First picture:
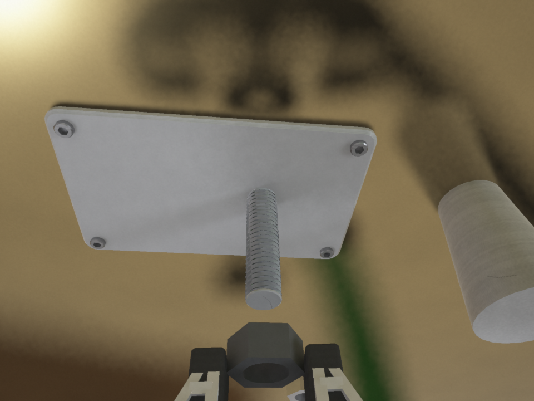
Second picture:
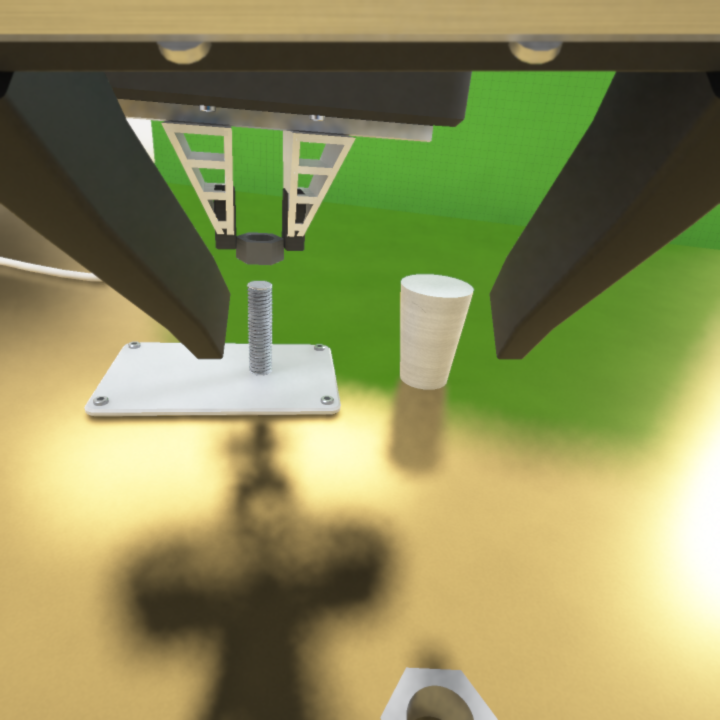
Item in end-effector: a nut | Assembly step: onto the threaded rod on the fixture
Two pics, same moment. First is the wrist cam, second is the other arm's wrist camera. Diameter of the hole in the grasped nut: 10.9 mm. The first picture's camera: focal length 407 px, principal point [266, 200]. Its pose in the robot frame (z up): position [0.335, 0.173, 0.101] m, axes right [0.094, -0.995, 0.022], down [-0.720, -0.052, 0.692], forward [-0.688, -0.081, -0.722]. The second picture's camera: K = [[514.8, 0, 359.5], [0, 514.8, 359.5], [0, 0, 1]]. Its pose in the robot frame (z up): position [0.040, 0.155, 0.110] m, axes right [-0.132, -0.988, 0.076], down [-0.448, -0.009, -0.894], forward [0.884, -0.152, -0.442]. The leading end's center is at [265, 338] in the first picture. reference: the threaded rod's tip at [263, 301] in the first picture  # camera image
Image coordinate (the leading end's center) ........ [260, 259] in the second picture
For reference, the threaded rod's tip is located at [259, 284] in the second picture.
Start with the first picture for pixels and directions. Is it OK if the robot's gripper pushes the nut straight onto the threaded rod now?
Yes. It's lined up and straight, so slide it straight on.
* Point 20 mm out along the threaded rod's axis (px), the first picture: [265, 377]
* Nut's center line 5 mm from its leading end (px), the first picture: [265, 358]
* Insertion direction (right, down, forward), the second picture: [-0.08, 0.89, 0.44]
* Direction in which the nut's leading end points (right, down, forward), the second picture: [-0.08, 0.89, 0.44]
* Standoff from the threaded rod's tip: 10 mm
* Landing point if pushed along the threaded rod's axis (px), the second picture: [260, 284]
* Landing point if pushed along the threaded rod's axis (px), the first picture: [264, 301]
